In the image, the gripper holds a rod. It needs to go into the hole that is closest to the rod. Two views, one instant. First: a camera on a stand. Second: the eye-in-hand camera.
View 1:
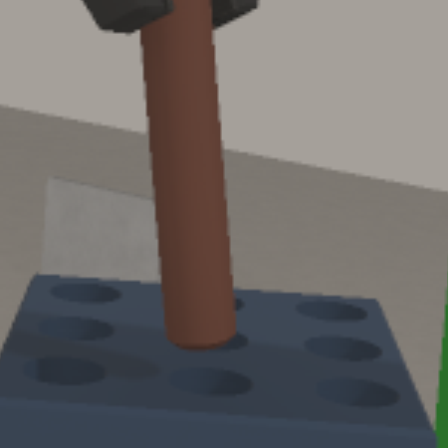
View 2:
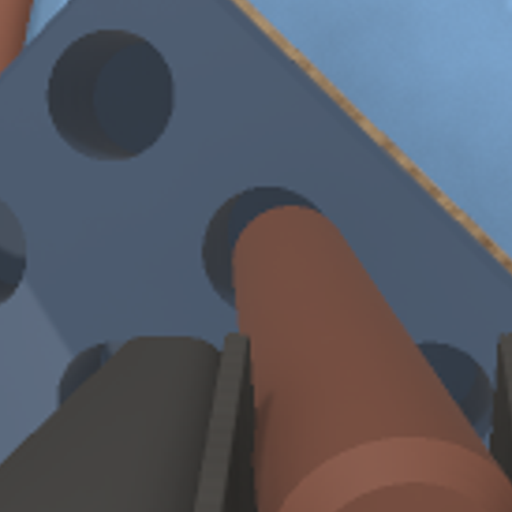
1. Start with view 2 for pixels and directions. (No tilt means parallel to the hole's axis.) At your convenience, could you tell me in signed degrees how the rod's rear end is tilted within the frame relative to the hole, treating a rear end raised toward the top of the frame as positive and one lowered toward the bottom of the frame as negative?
-4°

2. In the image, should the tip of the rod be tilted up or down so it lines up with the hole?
down

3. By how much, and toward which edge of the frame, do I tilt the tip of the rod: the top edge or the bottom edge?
4° toward the bottom edge

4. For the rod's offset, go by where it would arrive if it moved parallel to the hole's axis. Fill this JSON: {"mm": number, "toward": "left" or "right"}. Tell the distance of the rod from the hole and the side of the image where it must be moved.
{"mm": 3.9, "toward": "left"}

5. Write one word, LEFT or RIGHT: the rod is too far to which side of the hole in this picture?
RIGHT

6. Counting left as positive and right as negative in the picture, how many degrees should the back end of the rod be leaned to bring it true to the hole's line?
8°

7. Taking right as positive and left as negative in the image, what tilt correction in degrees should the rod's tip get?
8°
